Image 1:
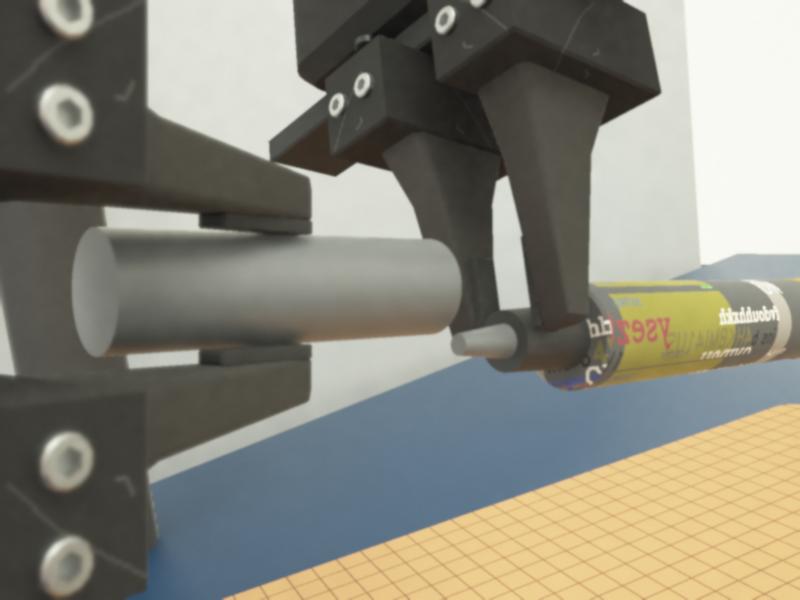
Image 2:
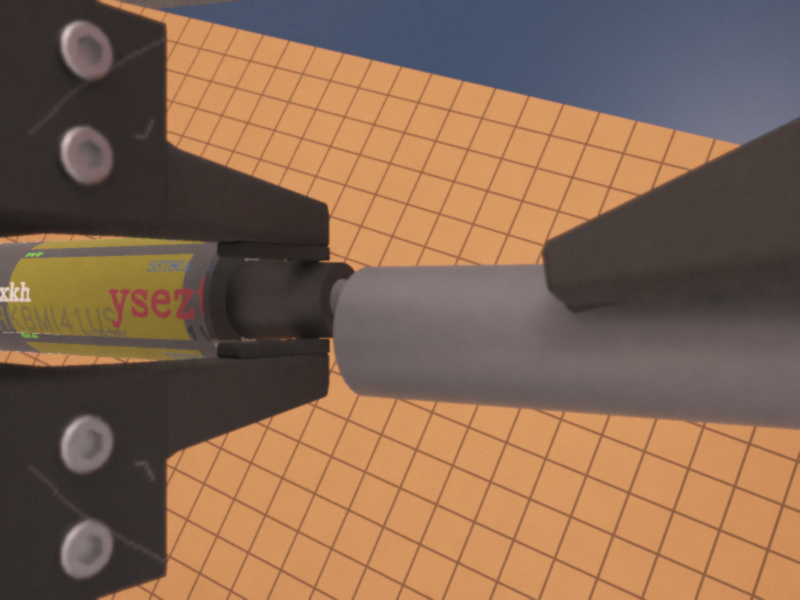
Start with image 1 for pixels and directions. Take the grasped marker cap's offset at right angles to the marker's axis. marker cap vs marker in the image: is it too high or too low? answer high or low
high

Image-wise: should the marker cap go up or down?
Down

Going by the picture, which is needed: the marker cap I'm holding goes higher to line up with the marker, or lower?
lower

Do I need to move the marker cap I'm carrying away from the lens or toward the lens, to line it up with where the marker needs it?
I need to move it toward the lens.

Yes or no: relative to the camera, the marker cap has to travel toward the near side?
Yes

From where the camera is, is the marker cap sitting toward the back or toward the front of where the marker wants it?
back
